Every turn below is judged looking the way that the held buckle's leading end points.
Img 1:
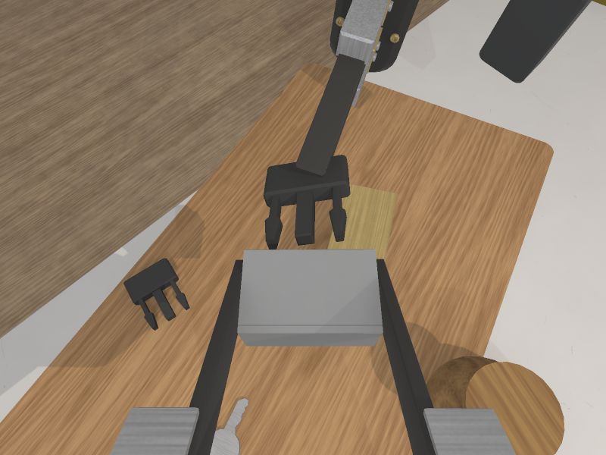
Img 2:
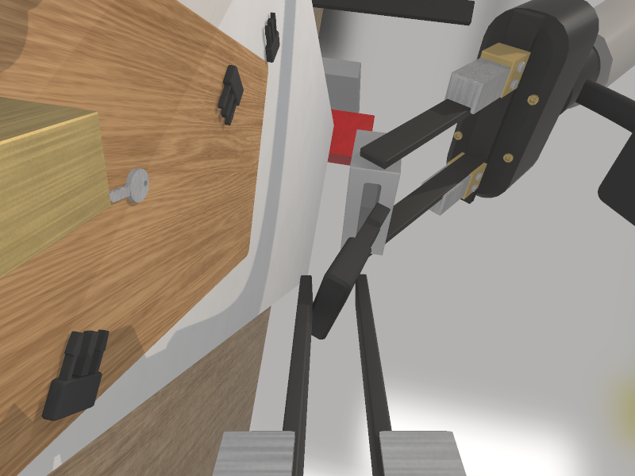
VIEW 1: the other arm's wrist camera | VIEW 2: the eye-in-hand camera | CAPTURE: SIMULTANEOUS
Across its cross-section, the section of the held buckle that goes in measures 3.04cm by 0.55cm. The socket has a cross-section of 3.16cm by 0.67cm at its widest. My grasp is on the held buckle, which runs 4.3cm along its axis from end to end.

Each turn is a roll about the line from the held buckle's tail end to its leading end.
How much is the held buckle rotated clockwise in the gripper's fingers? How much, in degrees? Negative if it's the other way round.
17
